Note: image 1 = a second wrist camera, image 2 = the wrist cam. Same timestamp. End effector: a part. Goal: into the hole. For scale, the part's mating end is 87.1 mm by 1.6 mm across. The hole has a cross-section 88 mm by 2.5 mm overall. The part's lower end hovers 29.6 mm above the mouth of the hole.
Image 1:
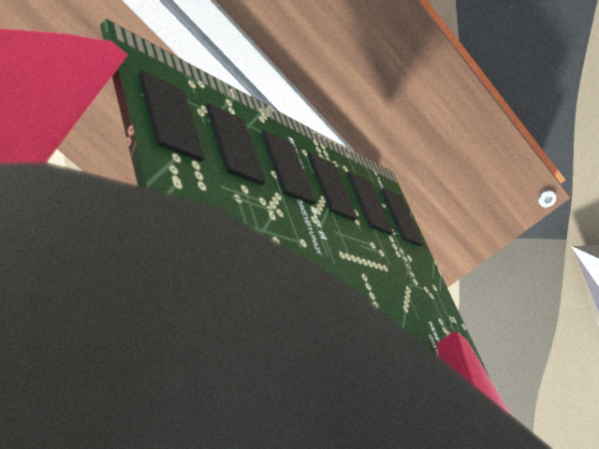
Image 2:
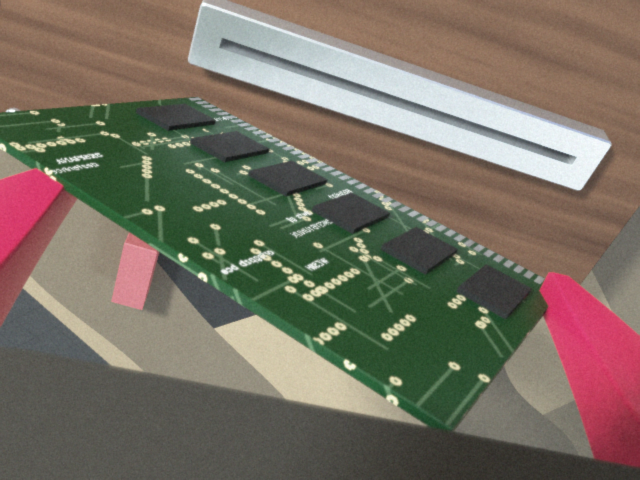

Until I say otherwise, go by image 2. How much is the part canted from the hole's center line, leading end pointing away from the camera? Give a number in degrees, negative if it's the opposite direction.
25
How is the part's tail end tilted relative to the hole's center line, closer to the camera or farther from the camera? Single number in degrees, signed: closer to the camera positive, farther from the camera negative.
25
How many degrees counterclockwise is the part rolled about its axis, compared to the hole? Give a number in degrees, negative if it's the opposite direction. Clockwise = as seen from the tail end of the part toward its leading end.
4
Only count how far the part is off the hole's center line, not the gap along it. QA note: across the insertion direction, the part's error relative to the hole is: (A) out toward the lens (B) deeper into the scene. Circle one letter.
B
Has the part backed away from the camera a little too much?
Yes
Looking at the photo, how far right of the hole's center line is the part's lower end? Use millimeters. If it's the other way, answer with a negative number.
-11.0
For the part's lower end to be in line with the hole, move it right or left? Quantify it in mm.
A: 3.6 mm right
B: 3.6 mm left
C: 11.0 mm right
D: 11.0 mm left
C
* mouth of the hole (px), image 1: (231, 68)
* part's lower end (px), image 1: (282, 115)
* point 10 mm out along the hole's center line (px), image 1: (230, 79)
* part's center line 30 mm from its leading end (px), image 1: (330, 239)
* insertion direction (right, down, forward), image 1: [-0.07, -0.46, 0.88]
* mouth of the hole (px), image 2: (405, 104)
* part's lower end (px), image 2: (358, 184)
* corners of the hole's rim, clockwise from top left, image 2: (227, 39), (572, 155), (567, 163), (224, 49)
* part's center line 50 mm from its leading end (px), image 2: (195, 240)
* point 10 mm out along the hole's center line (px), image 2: (407, 124)
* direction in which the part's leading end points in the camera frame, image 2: [0.51, -0.22, 0.83]
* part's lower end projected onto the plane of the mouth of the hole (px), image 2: (358, 116)
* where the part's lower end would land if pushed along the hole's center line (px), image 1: (276, 77)
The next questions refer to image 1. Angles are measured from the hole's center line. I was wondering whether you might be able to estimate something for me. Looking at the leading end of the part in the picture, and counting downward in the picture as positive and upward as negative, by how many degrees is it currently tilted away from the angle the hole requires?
-31°
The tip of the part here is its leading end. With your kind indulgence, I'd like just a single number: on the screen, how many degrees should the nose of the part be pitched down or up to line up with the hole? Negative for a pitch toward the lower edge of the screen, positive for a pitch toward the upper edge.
-31°
